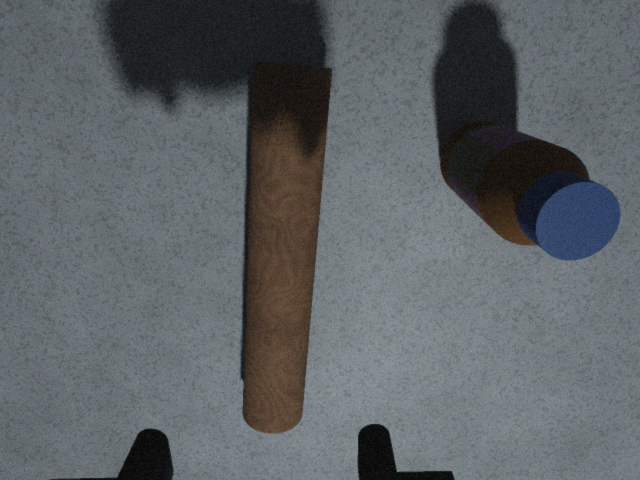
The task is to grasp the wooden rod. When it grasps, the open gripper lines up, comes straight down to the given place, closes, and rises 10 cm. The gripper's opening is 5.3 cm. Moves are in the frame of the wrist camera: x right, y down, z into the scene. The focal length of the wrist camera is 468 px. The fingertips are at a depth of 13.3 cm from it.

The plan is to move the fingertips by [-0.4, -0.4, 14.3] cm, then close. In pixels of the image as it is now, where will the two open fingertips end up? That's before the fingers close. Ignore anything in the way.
[241, 336] and [330, 334]

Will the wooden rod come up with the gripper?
Yes.
